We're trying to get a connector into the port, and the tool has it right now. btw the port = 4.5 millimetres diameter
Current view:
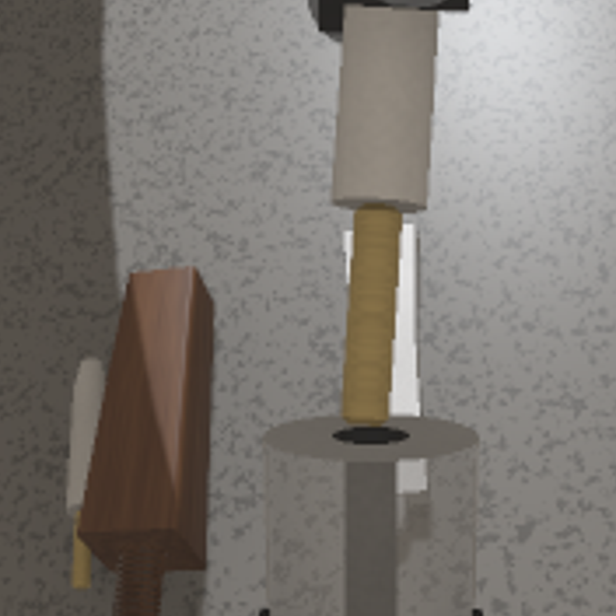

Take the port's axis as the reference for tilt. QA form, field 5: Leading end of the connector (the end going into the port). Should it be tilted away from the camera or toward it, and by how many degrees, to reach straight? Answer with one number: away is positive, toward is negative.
10.9°
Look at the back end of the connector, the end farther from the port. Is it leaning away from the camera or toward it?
Away
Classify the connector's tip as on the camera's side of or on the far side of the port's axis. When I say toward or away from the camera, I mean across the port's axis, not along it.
camera's side
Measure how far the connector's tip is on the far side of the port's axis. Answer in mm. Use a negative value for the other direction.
-3
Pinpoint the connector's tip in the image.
(364, 425)
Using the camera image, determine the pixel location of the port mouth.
(370, 435)
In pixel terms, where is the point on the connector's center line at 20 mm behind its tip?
(380, 181)
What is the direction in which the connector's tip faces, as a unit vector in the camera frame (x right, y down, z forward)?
[-0.07, 1.00, 0.02]
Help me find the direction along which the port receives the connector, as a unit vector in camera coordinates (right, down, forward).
[0.00, 0.98, 0.21]
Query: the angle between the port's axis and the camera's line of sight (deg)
77.1°
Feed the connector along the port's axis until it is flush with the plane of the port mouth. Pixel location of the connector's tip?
(364, 443)
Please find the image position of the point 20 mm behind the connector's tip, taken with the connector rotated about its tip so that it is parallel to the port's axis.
(364, 178)
